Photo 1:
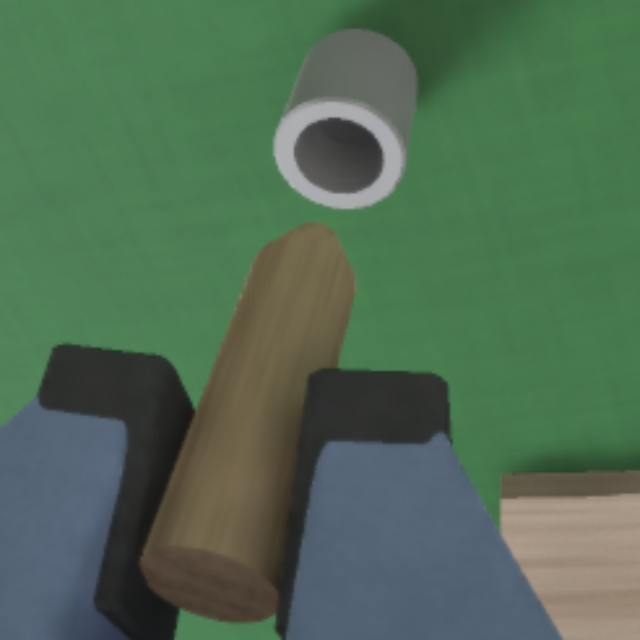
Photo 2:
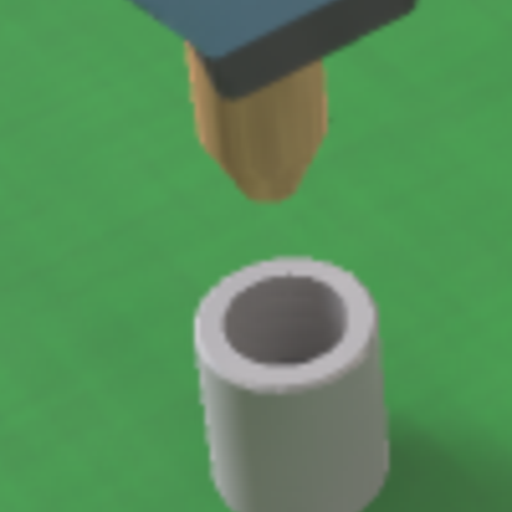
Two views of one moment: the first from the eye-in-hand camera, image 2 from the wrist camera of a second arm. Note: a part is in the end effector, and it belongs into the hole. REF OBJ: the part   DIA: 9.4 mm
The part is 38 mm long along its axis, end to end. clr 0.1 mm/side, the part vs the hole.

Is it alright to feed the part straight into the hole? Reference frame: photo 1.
Yes. It's lined up and straight, so push it straight in.
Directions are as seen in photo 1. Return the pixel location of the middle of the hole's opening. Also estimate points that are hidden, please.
(338, 156)
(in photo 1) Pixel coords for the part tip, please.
(316, 240)
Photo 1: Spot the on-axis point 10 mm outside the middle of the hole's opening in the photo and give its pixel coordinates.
(323, 213)
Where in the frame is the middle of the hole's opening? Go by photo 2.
(285, 320)
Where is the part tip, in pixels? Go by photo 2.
(270, 183)
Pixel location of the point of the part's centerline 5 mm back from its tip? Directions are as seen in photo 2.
(264, 130)
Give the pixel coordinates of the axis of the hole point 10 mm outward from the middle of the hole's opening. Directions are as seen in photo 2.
(275, 225)
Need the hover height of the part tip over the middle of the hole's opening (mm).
14.2
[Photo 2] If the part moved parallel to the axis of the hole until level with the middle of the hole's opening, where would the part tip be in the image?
(284, 319)
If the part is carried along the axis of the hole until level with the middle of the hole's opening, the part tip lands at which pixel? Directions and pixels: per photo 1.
(338, 157)
